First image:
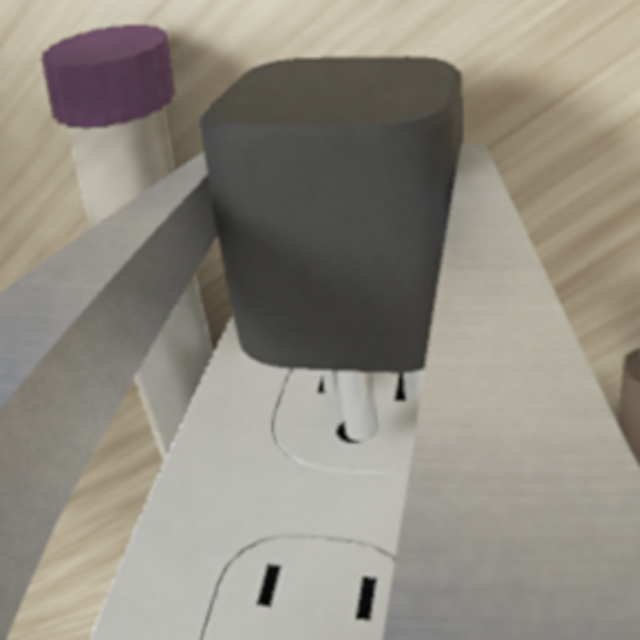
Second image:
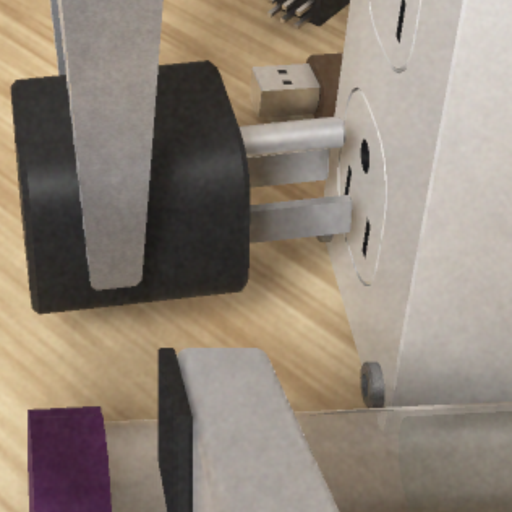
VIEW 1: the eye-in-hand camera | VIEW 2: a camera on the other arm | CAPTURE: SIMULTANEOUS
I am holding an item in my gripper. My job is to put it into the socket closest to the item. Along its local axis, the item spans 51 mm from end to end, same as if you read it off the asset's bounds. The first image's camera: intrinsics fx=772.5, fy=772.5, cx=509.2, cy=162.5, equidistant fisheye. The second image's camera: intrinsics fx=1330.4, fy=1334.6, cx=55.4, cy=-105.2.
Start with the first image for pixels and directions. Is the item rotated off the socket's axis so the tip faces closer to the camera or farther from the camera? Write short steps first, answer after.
Tip at [368, 406]
50 mm back along its center line: [337, 91]
If it were straight, that would be at [358, 101]
The difference has a component of 11.5 px farther from the camera
At about 3.08 px/mm, that's 11.5 / 3.08 = 3.7 mm
Its rear end leans asin(3.7 / 50) = 4° that way, so its tip points closer to the camera
Answer: Closer
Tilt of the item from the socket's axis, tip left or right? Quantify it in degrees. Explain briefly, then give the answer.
Tip at [368, 406]
50 mm back along its center line: [337, 91]
If it were straight, that would be at [358, 101]
The difference has a component of 21.6 px left
At about 8.2 px/mm, that's 21.6 / 8.2 = 2.6 mm
Its rear end leans asin(2.6 / 50) = 3° that way, so its tip points right
Answer: Right, 3°
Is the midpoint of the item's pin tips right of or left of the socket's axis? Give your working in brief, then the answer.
Tip at [368, 406], socket at [358, 405]
Gap along the axis ≈ 3.0 mm
Pushed straight in, it lands at [369, 420]
Its miss has a component of 9.6 px right
Scale that way ≈ 6.33 px/mm
Offset = 9.6 / 6.33 = 1.5 mm
Answer: Right
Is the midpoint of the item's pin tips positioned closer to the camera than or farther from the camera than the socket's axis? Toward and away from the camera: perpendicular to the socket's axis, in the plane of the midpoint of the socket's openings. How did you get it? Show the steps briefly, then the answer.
The first image: tip at [368, 406], socket at [358, 405]
The second image: tip at [340, 161], socket at [360, 185]
Let g be the gap along the axis, d the offset away from the first image's camera, and s the offset to the right in the first image
s ≈ 1.5 mm
In the first image it looks -0.3 mm out along the axis: 0.71 g + 0.7 d - 0.01 s = -0.3
In the second image it looks -3.8 mm across the axis (down is positive): 0.87 d - 0.49 s = -3.8
Solving: g = 3.1 mm, d = -3.5 mm
Answer: Closer
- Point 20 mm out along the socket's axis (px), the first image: [352, 306]
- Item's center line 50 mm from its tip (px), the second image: [26, 194]
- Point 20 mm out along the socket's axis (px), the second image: [234, 187]
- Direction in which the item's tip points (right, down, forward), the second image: [0.99, -0.09, 0.06]
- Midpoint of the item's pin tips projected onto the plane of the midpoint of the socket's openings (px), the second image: [359, 161]
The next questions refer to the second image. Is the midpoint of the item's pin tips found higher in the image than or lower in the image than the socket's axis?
Higher
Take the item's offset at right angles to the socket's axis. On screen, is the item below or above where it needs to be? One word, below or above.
above
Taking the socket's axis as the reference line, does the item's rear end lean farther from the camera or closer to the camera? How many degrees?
Closer, 1°
